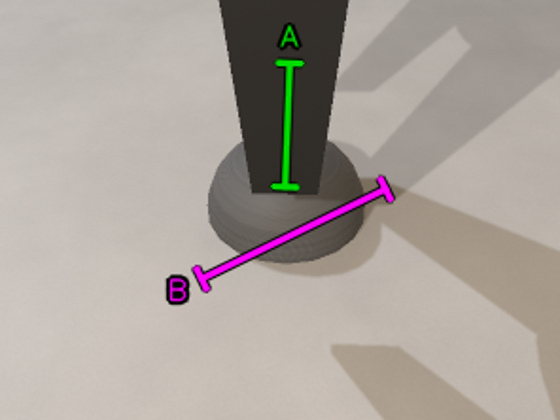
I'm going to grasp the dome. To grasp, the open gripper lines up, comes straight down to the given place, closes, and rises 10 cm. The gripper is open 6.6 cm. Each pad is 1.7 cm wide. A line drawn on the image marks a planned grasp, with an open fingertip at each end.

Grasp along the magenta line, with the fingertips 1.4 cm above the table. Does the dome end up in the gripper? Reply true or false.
false
